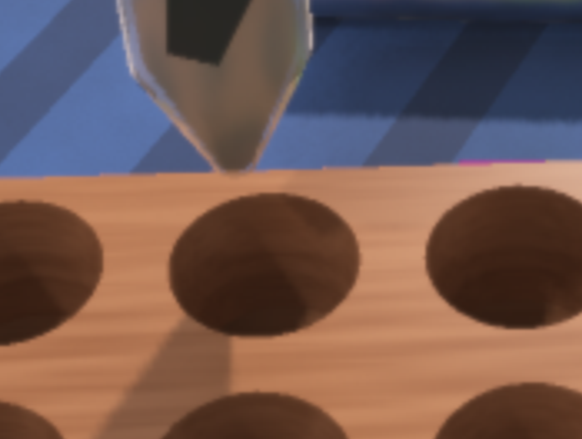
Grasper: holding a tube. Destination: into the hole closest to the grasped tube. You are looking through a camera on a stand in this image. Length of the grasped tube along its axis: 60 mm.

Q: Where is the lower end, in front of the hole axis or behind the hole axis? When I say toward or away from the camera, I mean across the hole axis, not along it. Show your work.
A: Lower end at (236, 161), hole at (264, 262)
Gap along the axis ≈ 11.6 mm
Pushed straight in, it lands at (243, 216)
Its miss has a component of 48.7 px away from the viewer
Scale that way ≈ 5.07 px/mm
Offset = 48.7 / 5.07 = 9.6 mm
Answer: Behind

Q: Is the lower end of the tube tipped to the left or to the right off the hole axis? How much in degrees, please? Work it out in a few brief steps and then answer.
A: Lower end at (236, 161)
10 mm back along its center line: (229, 112)
If it were straight, that would be at (229, 112)
The difference has a component of 0.0 px to the left
At about 7.21 px/mm, that's 0.0 / 7.21 = 0.0 mm
Its rear end leans asin(0.0 / 10) = 0° that way
Answer: 0 degrees

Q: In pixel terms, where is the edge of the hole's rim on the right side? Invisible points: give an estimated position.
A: (359, 249)

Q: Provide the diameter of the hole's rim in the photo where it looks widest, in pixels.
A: 194 px

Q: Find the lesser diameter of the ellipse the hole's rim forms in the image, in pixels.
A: 143 px

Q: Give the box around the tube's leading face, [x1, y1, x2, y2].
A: [214, 146, 257, 177]

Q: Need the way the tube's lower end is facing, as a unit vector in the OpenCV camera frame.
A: [0.00, 0.73, 0.68]

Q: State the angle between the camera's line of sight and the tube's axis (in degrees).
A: 45 degrees

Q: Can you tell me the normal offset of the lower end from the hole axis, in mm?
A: 9.8 mm
